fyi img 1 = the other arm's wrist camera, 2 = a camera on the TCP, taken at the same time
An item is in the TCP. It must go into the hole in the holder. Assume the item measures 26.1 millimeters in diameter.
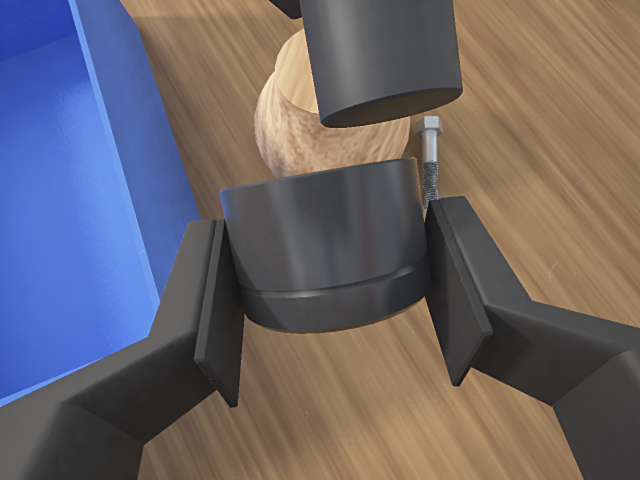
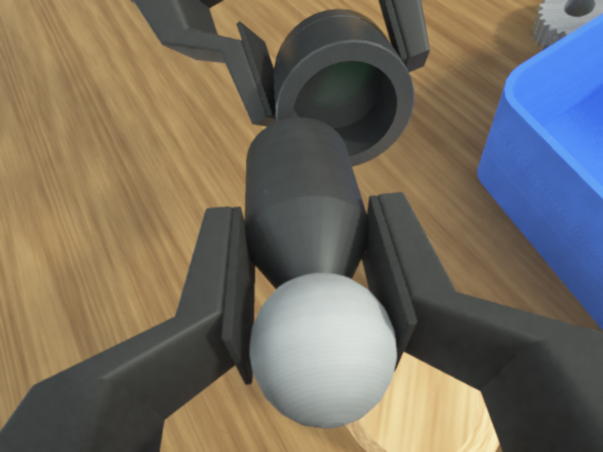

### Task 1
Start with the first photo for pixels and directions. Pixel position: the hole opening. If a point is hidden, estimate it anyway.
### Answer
(317, 174)

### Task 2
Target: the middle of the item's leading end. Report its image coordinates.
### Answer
(389, 112)

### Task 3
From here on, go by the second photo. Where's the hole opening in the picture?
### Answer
(344, 114)

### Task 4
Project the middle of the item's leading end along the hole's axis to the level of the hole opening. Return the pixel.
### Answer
(294, 142)

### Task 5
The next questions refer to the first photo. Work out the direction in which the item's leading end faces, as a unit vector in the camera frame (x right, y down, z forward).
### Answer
[0.18, 0.97, 0.15]

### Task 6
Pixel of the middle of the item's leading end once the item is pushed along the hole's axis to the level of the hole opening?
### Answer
(395, 160)

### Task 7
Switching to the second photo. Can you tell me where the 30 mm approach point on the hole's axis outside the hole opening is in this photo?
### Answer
(368, 190)

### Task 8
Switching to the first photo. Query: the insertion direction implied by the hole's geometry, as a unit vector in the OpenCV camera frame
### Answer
[0.17, 0.97, 0.16]

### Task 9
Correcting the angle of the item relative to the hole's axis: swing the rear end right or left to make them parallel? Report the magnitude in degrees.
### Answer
Right, 1°

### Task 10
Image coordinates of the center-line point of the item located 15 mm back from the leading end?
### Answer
(376, 27)

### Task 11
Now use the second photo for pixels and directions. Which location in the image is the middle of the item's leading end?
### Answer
(297, 162)

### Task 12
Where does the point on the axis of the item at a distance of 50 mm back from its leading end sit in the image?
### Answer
(323, 351)

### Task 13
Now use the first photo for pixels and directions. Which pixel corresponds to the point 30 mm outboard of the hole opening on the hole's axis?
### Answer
(288, 1)

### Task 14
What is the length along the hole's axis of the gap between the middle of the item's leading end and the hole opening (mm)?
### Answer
9.0 mm

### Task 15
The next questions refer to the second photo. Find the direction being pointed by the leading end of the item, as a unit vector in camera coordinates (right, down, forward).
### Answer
[-0.09, -0.73, 0.67]

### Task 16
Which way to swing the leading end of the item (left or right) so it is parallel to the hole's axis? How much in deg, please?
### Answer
Right, 1°

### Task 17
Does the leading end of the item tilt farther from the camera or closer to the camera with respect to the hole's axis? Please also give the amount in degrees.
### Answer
0°
